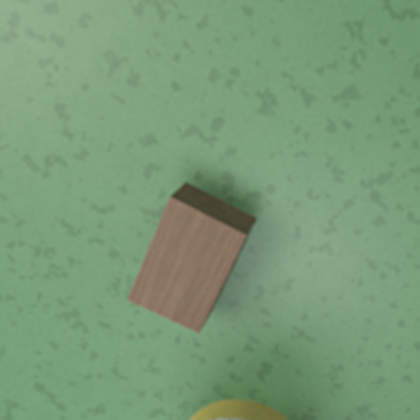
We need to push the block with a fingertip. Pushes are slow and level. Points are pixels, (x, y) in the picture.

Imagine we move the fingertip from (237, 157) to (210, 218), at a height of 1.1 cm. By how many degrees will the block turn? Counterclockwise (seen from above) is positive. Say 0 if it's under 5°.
0

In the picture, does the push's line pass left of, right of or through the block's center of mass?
Through it

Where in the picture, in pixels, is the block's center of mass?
(192, 259)

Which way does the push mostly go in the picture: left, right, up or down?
down
